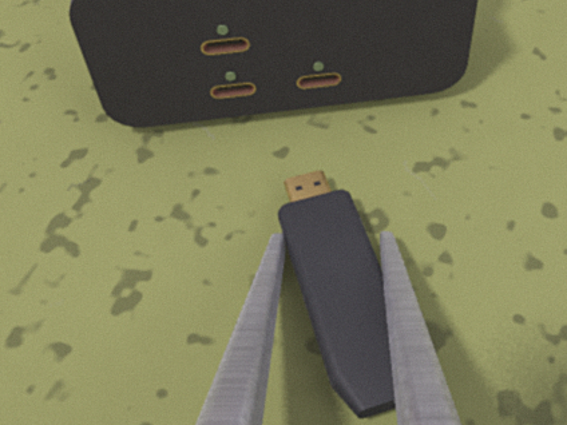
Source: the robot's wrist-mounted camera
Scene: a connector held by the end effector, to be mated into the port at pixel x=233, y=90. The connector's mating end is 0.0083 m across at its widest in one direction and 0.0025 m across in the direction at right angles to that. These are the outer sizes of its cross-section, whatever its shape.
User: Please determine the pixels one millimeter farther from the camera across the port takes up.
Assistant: 3.5
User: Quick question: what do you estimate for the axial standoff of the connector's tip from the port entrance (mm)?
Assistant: 19.5 mm
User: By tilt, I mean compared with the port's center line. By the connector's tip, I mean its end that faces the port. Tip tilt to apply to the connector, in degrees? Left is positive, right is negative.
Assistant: -9.0°
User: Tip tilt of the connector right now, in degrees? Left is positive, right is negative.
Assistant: +9.0°
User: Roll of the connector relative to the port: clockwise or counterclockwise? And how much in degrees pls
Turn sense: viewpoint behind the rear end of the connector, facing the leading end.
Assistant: 0.0 degrees
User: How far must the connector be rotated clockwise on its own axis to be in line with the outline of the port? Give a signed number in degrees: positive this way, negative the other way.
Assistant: 0.0
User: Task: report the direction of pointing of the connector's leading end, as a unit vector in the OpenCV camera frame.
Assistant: [-0.31, -0.70, 0.65]
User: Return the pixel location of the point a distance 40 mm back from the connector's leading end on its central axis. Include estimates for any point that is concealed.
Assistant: (370, 361)
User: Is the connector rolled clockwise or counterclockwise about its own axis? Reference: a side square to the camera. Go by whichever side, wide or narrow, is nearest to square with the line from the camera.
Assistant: Clockwise
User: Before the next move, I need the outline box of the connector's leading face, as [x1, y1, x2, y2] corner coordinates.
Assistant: [283, 169, 323, 185]
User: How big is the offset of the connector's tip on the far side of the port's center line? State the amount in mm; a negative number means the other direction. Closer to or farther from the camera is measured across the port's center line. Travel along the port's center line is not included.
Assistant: +6.8
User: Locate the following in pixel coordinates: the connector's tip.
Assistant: (303, 177)
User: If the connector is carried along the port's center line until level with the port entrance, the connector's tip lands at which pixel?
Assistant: (293, 107)
